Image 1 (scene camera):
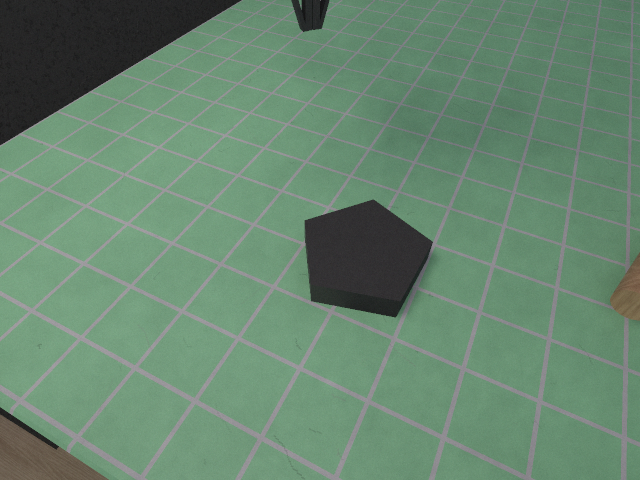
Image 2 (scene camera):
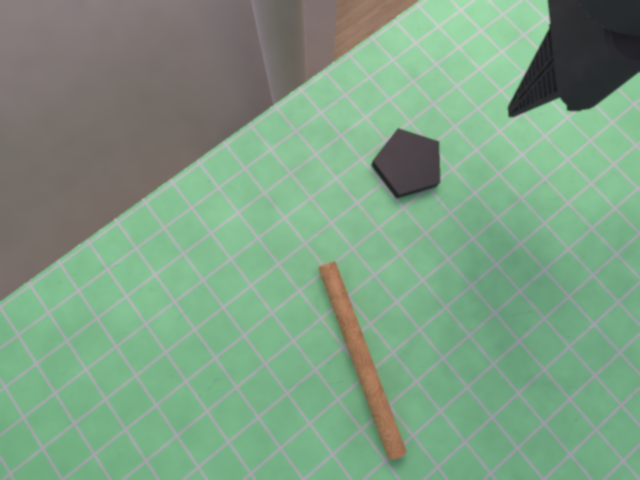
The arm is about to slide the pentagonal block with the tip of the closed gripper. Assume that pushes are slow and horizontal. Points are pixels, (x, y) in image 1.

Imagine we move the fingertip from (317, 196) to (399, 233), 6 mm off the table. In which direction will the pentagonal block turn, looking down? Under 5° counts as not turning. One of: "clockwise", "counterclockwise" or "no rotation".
clockwise
